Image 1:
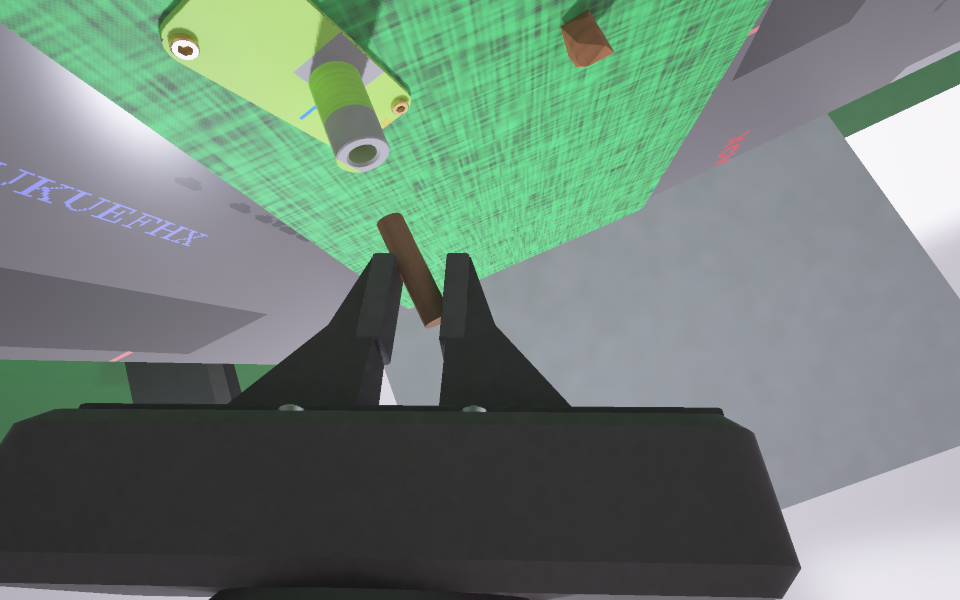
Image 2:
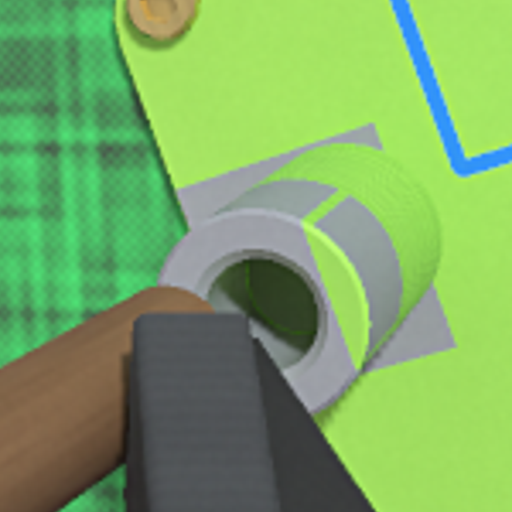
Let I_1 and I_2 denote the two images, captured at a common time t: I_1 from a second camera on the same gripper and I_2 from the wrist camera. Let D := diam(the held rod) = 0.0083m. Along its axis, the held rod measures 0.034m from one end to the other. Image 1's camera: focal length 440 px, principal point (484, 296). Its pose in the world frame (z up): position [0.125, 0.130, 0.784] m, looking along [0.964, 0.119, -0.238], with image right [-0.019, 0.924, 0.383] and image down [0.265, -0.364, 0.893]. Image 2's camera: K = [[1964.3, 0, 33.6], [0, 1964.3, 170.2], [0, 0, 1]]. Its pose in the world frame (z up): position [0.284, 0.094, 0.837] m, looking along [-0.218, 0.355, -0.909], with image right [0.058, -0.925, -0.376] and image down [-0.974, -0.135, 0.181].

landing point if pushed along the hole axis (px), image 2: (260, 272)
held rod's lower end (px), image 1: (389, 220)
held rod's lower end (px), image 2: (169, 349)
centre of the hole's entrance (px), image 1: (363, 156)
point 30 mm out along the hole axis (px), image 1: (397, 241)
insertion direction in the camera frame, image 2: [0.38, -0.18, 0.91]
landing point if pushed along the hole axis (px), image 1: (366, 162)
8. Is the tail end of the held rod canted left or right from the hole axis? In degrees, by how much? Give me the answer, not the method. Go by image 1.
4° right
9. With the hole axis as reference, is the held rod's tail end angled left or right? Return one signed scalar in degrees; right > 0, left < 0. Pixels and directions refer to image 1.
4
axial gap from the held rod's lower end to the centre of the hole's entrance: 21 mm
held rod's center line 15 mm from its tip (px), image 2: (69, 412)
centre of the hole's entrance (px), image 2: (258, 318)
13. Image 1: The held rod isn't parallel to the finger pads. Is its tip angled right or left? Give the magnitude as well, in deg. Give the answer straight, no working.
27° left
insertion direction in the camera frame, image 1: [-0.38, -0.89, 0.24]
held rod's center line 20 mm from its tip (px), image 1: (417, 278)
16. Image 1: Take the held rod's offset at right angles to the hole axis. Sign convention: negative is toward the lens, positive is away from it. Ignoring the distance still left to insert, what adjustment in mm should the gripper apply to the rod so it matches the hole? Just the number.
-3
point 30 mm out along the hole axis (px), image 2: (121, 443)
